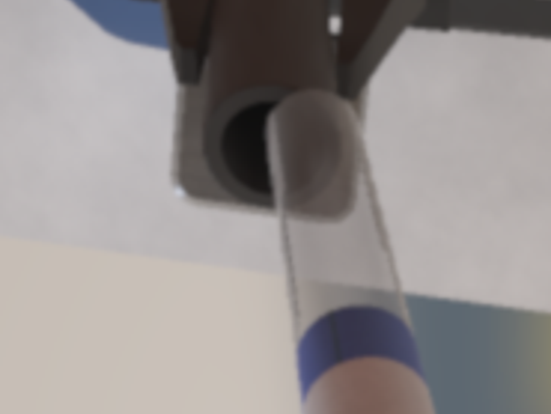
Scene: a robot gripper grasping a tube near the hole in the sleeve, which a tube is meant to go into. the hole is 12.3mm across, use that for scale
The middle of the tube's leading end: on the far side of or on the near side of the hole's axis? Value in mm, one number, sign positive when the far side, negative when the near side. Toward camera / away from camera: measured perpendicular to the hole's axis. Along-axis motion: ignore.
-2.8

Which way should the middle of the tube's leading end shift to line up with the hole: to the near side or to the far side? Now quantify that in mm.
Far side, 2.8 mm

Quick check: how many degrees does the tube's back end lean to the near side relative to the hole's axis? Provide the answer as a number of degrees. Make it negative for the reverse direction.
0

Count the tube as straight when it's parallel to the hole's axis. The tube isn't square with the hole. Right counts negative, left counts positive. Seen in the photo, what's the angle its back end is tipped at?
-3°

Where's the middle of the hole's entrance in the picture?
(272, 149)

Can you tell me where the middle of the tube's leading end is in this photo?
(313, 131)

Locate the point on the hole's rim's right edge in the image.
(323, 150)

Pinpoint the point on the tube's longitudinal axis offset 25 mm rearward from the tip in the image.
(333, 235)

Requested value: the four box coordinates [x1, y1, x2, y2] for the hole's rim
[220, 100, 323, 195]

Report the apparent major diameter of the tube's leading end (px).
85 px

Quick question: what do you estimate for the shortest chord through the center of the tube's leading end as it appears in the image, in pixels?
79 px

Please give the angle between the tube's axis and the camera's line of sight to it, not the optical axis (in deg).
25 deg

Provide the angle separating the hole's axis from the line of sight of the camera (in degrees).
26 deg

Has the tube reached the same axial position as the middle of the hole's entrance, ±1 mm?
Yes

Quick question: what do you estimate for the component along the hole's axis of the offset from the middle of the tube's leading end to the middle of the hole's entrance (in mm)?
0.8 mm

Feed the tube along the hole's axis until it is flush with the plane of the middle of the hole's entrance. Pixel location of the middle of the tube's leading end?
(313, 128)
